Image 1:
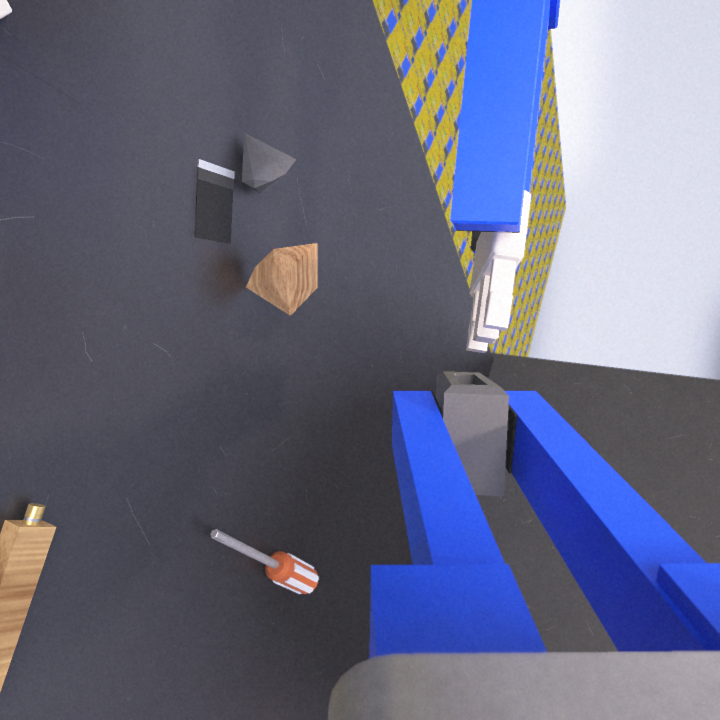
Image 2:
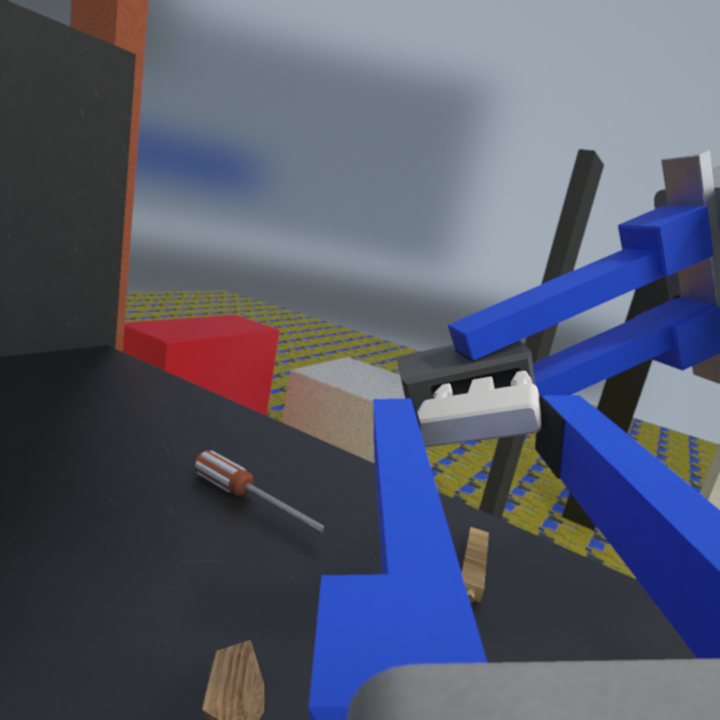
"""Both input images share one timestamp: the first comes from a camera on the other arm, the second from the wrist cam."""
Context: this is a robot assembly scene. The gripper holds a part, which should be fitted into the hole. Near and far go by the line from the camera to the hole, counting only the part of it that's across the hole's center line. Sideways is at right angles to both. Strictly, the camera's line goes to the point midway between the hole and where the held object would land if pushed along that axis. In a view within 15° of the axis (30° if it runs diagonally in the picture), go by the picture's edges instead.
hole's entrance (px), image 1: (468, 378)
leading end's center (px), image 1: (484, 340)
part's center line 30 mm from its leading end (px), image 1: (496, 257)
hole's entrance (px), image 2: (476, 385)
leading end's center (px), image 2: (484, 386)
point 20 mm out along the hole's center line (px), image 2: (487, 404)
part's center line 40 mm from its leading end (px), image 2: (474, 422)
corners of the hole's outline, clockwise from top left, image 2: (429, 386), (520, 366), (523, 384), (433, 403)
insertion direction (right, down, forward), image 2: [-0.01, -0.33, 0.95]
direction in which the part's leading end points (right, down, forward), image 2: [0.30, -0.26, 0.92]
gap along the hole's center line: 13.3 mm
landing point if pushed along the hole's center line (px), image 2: (477, 374)
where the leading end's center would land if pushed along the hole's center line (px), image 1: (483, 379)
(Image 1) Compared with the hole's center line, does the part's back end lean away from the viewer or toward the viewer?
away
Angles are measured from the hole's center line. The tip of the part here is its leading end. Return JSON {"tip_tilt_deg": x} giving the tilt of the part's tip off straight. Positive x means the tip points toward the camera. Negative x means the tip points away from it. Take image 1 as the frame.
{"tip_tilt_deg": 17}
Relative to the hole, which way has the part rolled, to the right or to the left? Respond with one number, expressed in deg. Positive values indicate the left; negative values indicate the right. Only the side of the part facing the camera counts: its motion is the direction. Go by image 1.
-3
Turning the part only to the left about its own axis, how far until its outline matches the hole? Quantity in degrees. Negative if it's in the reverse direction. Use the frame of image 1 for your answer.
3
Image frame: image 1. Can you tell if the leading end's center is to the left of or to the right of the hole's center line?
right
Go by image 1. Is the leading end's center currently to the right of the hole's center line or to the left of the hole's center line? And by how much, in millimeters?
right, 4.9 mm
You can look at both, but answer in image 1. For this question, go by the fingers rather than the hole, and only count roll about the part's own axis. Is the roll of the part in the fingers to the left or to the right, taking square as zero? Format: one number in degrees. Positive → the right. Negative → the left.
14
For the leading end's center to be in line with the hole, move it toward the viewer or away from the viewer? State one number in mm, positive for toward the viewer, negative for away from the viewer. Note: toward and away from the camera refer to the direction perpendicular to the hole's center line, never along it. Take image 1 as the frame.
-0.4
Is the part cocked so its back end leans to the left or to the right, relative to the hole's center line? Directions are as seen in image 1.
right
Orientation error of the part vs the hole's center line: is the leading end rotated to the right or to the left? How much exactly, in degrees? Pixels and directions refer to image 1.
left, 5°
